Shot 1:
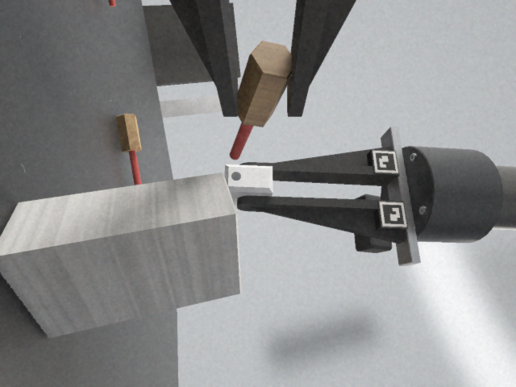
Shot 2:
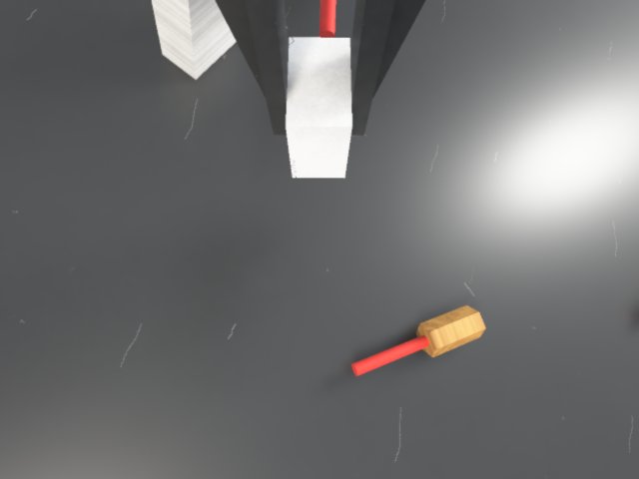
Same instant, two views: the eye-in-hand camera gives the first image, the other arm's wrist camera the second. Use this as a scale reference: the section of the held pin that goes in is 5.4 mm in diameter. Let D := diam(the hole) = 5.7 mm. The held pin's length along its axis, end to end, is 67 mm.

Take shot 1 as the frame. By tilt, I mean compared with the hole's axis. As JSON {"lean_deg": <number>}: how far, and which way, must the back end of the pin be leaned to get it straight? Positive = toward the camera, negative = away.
{"lean_deg": 2.2}

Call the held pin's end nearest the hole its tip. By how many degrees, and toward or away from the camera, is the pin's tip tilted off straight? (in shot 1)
2.2 degrees, toward the camera.

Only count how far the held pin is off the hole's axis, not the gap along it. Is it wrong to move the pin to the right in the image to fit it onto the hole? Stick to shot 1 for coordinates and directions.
No

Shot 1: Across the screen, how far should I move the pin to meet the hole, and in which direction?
2 mm to the right

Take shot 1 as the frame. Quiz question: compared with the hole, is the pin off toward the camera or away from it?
Away from it

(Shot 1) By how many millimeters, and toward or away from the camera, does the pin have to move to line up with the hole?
2 mm toward the camera.

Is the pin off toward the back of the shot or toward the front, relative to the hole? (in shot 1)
Toward the back

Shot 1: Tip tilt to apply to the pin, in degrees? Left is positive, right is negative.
-9.6°
